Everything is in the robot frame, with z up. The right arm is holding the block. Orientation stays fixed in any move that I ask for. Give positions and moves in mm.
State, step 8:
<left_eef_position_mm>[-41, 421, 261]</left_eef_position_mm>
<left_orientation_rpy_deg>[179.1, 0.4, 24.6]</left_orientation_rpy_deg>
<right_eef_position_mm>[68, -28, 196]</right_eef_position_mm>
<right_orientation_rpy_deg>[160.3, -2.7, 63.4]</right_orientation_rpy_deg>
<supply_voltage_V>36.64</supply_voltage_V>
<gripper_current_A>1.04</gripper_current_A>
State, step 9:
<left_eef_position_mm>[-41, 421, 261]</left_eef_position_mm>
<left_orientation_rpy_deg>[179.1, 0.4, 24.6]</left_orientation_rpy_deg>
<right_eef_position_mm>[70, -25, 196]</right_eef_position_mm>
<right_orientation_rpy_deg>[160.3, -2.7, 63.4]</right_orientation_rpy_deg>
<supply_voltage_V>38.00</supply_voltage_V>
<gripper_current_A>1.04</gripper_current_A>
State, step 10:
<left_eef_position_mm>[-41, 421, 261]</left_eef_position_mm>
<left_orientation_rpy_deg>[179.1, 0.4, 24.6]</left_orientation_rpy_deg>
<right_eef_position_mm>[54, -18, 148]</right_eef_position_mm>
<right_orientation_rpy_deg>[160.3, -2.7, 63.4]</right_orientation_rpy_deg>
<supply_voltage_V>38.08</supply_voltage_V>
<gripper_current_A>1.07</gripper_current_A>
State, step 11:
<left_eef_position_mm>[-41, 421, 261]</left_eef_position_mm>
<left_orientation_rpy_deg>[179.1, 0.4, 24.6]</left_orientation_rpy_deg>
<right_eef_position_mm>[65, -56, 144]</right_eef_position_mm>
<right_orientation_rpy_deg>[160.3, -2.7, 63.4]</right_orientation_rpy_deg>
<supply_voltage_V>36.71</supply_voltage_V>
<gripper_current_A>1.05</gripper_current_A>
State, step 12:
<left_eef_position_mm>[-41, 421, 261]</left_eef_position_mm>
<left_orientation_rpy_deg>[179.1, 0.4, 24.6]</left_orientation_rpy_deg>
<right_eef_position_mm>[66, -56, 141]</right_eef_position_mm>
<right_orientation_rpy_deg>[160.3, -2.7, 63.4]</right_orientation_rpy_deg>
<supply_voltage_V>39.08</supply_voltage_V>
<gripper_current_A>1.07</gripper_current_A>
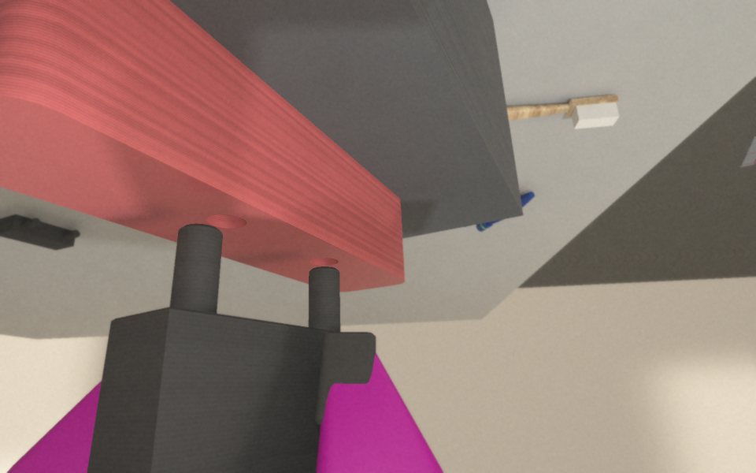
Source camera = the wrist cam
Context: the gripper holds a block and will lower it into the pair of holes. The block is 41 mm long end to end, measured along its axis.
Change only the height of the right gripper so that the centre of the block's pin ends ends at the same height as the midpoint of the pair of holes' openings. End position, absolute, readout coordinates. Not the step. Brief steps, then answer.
Now at [66, -56, 141]
Move by [0, 0, -4]
x: 66 + 0 = 66
y: -56 + 0 = -56
z: 141 - 4 = 137
=> [66, -56, 137]

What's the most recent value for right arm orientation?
[160.3, -2.7, 63.4]
